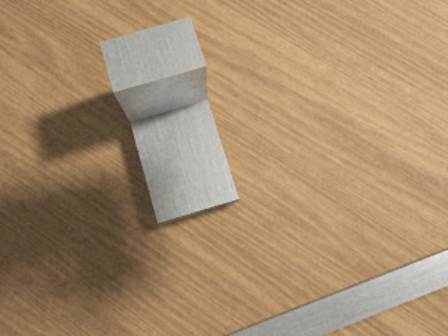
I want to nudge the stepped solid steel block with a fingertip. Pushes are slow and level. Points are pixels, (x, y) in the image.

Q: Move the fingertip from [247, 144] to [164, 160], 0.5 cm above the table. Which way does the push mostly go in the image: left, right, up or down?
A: left

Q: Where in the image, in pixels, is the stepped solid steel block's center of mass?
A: [167, 104]

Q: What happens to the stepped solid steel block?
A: It slides, and turns clockwise by about 45° (seen from above).
